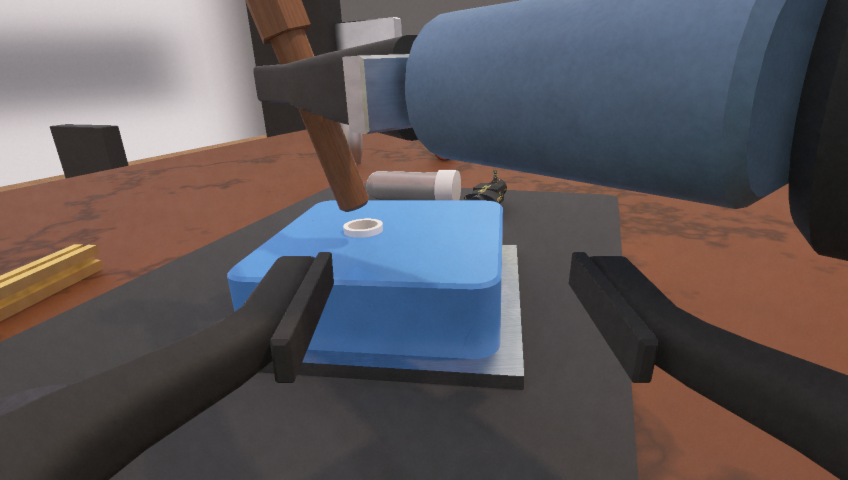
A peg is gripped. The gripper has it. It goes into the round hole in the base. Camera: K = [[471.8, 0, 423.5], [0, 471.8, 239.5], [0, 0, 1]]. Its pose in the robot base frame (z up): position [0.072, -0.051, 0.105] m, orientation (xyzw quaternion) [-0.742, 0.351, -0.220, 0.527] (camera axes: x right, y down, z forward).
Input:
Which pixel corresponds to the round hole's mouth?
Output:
(363, 224)
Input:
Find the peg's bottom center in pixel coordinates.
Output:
(355, 207)
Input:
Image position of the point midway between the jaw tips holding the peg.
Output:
(296, 82)
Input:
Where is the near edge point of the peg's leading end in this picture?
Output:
(355, 209)
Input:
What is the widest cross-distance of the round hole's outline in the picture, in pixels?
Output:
30
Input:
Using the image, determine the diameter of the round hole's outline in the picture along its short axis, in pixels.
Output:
9
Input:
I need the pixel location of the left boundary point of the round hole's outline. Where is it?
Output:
(348, 226)
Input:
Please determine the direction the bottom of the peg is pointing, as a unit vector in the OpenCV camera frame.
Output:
[0.32, 0.89, 0.33]
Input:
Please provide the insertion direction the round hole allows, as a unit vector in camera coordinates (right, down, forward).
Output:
[0.04, 0.94, 0.35]
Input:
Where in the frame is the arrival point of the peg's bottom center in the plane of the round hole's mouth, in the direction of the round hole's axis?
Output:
(358, 236)
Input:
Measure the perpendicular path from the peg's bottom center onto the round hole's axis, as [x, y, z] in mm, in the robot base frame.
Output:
[12.3, 10.9, 0.0]
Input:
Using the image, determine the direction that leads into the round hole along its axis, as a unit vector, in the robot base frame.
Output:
[0.00, 0.00, -1.00]
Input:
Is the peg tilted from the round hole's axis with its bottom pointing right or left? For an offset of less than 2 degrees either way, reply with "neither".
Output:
right
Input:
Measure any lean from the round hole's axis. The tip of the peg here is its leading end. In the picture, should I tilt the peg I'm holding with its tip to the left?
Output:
Yes
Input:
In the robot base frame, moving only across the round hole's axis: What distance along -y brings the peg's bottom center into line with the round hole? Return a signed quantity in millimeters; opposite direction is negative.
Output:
-11
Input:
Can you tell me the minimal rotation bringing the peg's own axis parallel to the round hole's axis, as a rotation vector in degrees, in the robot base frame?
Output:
[12, 10, 0]
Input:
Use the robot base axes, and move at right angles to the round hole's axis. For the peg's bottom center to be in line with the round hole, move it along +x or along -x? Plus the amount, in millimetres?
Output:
12 mm +x
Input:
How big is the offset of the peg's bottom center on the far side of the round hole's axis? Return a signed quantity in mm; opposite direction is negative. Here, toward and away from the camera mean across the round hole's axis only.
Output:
-16
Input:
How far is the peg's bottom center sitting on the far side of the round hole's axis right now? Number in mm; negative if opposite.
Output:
-16
